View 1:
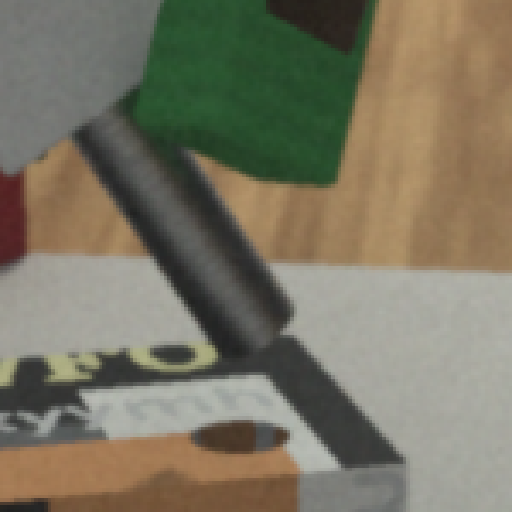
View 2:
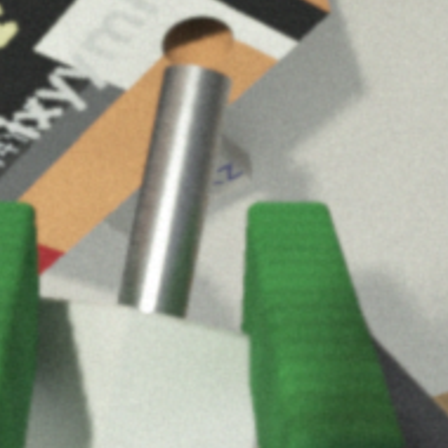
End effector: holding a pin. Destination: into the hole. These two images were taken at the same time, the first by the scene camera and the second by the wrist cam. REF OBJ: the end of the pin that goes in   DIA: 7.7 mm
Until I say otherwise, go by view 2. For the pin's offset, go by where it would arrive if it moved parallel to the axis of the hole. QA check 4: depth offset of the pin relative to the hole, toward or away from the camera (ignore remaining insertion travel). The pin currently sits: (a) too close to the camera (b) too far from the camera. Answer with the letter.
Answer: a
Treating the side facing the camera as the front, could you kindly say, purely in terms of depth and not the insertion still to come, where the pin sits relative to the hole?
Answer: In front of it
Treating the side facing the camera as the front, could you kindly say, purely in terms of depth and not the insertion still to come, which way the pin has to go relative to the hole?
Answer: Toward the back
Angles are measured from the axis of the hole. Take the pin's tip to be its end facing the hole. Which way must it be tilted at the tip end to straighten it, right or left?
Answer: left
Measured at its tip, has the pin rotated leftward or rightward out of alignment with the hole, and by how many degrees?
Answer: Rightward, 19.9°
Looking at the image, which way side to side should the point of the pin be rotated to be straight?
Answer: Left
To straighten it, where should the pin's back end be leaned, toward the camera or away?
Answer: It should be leaned toward the camera.
